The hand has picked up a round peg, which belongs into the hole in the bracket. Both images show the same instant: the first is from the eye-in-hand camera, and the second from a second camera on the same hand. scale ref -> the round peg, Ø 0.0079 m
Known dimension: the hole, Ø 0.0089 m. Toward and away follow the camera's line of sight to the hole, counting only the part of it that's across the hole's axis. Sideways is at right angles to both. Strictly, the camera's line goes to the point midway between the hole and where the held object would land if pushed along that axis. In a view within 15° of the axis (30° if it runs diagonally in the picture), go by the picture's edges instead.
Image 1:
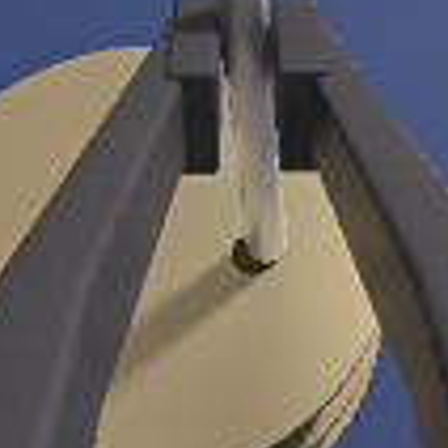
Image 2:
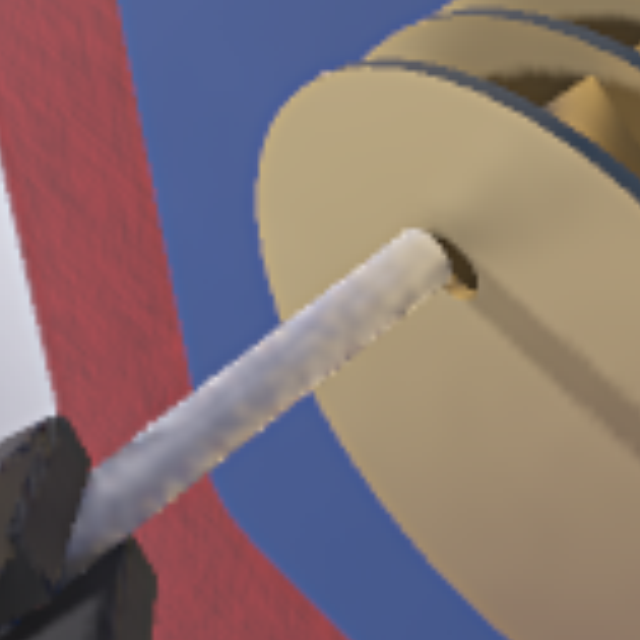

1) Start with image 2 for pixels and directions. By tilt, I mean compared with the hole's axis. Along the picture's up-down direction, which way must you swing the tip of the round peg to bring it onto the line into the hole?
Downward
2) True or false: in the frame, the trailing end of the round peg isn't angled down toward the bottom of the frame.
False
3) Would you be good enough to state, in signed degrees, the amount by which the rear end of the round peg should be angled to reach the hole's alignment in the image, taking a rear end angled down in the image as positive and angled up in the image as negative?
-3°
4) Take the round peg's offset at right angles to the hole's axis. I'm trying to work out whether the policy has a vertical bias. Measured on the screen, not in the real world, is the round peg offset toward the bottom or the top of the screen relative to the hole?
Top
